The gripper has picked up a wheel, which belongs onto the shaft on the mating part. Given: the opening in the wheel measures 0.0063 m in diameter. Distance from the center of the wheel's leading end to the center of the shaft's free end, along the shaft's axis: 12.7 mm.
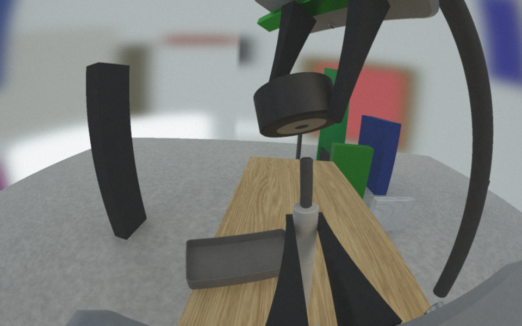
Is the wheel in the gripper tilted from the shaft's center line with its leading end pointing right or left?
right
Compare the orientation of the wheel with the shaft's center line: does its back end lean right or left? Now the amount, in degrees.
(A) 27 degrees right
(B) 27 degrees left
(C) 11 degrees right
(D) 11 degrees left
D
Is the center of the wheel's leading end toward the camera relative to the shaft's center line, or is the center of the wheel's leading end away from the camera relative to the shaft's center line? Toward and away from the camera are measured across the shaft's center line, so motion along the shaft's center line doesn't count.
away
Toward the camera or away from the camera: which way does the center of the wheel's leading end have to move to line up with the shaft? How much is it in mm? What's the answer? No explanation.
toward, 3.3 mm
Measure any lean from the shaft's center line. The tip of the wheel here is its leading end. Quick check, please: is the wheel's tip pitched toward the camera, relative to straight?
Yes
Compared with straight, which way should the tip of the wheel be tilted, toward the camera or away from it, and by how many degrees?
Away from the camera, 19°
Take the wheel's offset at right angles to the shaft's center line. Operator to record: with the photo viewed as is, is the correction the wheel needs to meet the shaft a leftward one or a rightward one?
Rightward
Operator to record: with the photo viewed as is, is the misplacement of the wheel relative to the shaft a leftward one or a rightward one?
Leftward
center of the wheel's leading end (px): (301, 126)
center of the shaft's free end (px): (306, 158)
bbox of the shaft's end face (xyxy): [301, 156, 311, 159]
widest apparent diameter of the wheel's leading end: 84 px
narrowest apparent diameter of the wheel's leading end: 19 px
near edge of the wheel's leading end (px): (297, 116)
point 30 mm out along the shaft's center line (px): (303, 85)
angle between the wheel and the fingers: 31 degrees
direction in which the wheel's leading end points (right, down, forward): [0.18, 0.98, -0.08]
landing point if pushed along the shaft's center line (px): (302, 156)
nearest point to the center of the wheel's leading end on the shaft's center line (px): (305, 127)
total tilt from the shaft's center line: 22 degrees
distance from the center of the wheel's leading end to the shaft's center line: 3.7 mm
